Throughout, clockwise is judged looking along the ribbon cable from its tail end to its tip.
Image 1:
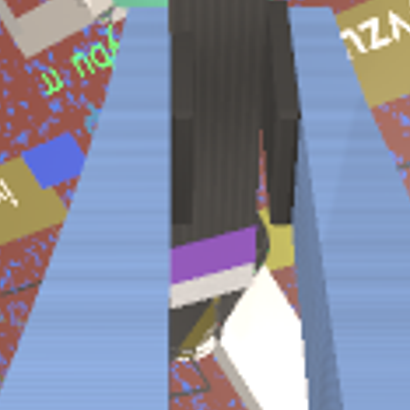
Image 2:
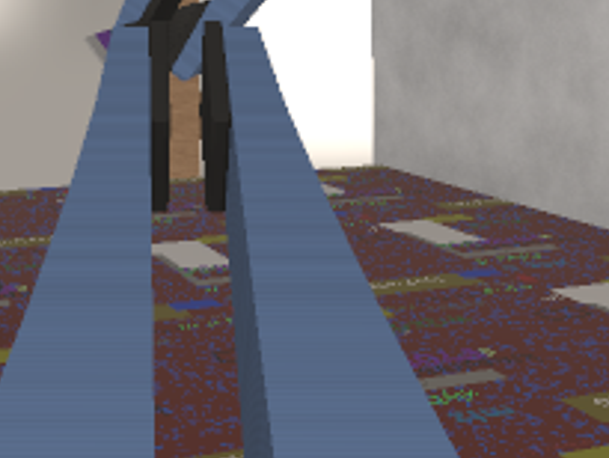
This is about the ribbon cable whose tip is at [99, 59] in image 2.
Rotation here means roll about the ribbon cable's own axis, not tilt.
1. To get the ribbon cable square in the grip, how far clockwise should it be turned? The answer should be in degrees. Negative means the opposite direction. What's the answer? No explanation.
19.5
